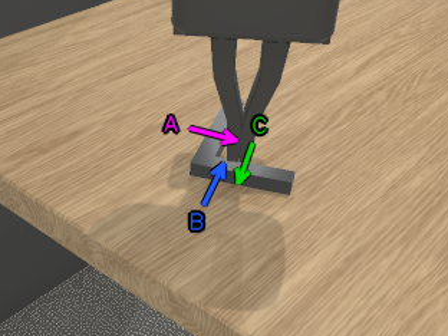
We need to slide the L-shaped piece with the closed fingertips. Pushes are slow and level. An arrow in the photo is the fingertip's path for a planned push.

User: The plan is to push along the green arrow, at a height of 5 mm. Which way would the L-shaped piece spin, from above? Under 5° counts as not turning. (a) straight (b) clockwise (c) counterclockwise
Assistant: b

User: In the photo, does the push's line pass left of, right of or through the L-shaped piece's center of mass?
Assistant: Right of it

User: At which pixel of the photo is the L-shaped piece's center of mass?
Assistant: (229, 148)

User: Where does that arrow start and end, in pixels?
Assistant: From (252, 144) to (238, 182)
